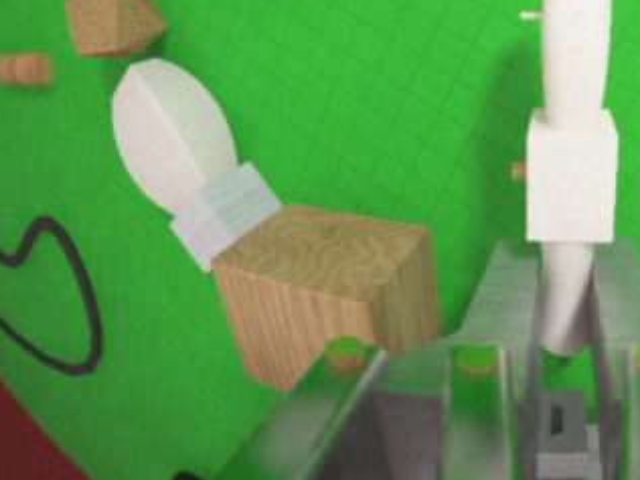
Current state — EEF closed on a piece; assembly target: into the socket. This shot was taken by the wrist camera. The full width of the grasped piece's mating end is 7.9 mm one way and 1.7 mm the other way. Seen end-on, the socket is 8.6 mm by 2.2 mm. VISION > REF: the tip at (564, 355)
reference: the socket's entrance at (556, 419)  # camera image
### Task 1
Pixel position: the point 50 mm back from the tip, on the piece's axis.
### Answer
(573, 81)

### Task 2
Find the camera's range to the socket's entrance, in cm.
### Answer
10.3 cm

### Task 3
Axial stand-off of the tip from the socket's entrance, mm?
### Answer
7 mm

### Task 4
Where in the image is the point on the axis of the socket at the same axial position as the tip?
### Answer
(555, 392)

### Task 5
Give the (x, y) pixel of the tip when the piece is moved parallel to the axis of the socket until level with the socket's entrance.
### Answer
(564, 382)

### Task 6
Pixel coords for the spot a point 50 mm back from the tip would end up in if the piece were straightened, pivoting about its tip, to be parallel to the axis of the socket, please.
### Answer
(558, 81)

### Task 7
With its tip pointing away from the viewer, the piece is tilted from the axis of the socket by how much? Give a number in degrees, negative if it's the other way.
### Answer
0

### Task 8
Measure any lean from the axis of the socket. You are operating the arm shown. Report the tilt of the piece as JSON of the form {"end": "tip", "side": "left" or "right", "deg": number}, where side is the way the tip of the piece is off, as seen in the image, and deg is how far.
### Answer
{"end": "tip", "side": "left", "deg": 2}

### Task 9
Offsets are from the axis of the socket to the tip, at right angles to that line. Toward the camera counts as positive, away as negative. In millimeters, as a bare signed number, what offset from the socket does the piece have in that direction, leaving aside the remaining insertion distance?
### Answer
-10

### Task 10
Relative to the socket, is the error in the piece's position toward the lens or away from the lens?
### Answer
Away from the lens

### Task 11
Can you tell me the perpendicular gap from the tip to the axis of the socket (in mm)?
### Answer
10 mm
